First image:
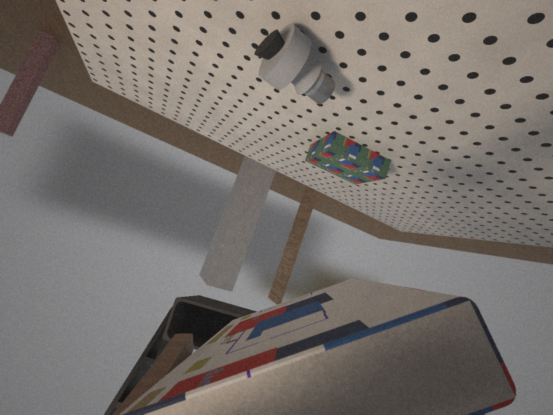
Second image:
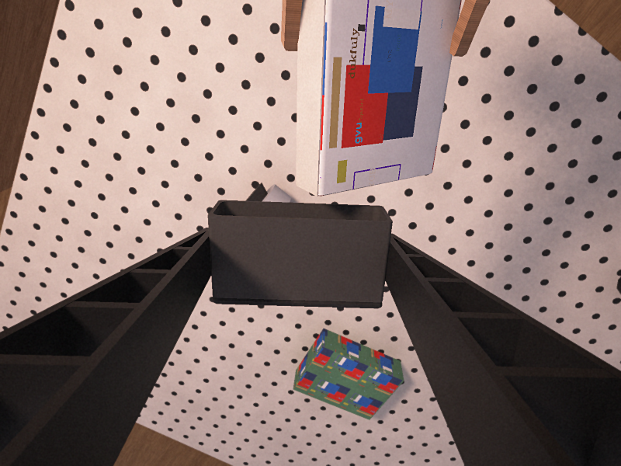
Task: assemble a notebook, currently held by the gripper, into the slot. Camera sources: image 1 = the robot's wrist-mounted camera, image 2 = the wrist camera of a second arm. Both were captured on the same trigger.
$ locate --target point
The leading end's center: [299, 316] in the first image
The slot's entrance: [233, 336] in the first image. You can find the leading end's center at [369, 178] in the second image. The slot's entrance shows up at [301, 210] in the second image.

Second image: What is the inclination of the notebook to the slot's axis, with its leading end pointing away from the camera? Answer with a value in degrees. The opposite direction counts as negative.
+4

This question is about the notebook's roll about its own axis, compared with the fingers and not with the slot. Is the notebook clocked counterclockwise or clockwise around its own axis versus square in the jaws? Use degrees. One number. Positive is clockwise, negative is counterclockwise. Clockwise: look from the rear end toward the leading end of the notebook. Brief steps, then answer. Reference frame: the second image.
Across its leading end, its midline runs from [306, 190] to [420, 168]
Square in the fingers, that would run from [296, 182] to [435, 175]
So it's rolled about 19° counterclockwise
So: -19

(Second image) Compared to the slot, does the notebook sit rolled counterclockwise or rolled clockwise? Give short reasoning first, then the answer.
Across its leading end, its midline runs from [306, 190] to [420, 168]
Matched to the slot, that would run from [294, 176] to [443, 180]
So it's rolled about 33° counterclockwise
So: counterclockwise

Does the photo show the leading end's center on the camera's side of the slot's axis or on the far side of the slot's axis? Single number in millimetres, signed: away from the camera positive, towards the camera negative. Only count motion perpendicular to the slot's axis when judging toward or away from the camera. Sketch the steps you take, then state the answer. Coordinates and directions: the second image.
The second image: leading end at [369, 178], slot at [301, 210]
The first image: leading end at [299, 316], slot at [233, 336]
Let g be the gap along the axis, d the offset away from the second image's camera, and s the offset to the right in the second image
s ≈ 27.7 mm
In the second image it looks 15.1 mm out along the axis: 0.95 g + 0.31 d - 0.03 s = 15.1
In the first image it looks -28.7 mm out along the axis: 0.23 g - 0.85 d - 0.47 s = -28.7
Solving: g = 9.9 mm, d = 21.1 mm
So: +21.1

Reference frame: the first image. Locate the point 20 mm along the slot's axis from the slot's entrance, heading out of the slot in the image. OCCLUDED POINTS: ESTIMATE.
[225, 343]

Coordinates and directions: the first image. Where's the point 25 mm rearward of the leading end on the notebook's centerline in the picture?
[299, 327]

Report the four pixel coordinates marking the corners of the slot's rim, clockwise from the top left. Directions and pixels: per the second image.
[221, 201], [380, 206], [388, 221], [211, 214]

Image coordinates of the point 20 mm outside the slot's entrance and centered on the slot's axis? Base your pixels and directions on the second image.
[302, 161]

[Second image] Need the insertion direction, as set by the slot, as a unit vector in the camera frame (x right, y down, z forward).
[-0.04, 0.93, 0.36]

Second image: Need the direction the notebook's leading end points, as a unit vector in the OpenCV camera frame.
[-0.03, 0.90, 0.43]

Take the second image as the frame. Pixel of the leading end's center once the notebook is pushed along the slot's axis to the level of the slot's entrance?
[366, 200]

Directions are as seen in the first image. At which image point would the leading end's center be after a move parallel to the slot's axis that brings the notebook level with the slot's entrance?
[298, 315]
